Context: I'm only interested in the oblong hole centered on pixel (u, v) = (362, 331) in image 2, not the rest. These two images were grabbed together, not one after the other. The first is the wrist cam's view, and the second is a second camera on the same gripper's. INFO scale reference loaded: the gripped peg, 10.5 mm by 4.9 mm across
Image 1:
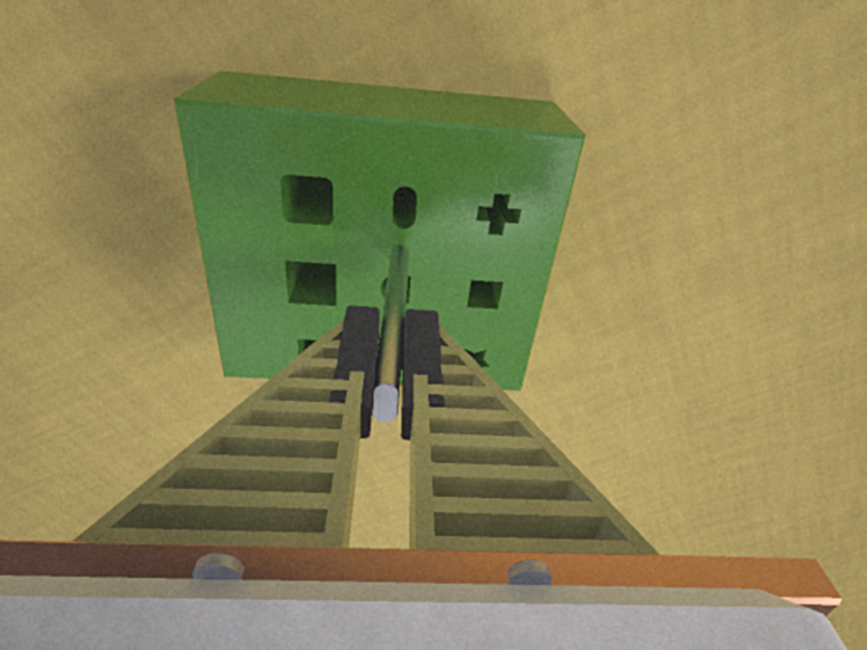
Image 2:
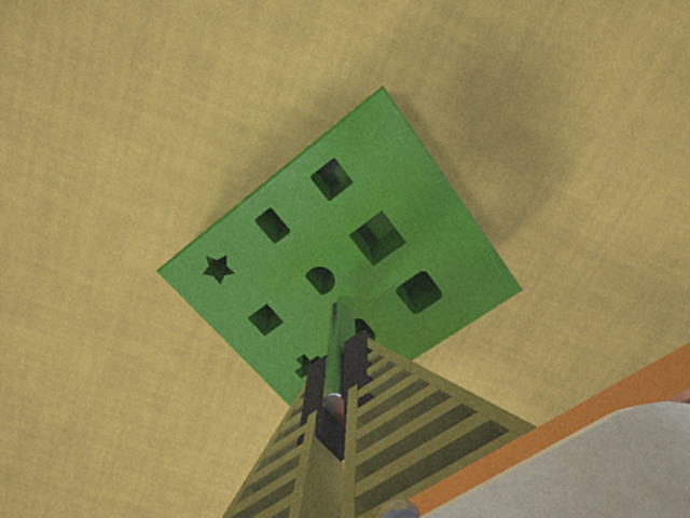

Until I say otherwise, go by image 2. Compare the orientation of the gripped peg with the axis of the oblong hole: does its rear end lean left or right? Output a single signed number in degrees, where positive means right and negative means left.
0
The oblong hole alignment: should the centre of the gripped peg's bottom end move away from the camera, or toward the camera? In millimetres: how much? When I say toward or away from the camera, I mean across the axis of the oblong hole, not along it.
away, 10.6 mm
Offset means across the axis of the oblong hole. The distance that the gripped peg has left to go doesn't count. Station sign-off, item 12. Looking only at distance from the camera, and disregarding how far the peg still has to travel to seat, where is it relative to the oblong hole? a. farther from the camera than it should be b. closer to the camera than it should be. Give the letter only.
b
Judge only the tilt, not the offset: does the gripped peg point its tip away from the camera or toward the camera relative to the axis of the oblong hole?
away
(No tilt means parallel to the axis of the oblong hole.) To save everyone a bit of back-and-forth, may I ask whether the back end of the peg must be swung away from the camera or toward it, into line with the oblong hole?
Away
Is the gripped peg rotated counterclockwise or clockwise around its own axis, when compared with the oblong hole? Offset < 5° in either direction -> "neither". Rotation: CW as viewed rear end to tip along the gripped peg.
neither
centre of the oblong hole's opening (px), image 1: x=404, y=207
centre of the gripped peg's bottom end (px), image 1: x=399, y=261
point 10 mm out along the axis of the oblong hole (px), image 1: x=404, y=223
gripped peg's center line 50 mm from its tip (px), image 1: x=386, y=393
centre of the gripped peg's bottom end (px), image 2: x=342, y=314
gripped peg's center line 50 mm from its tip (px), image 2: x=341, y=403
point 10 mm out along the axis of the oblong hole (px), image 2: x=363, y=345
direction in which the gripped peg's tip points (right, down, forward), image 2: [0.00, -0.29, 0.96]
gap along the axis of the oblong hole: 6.4 mm
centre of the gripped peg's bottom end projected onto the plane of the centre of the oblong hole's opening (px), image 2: x=342, y=305
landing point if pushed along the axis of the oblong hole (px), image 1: x=399, y=250
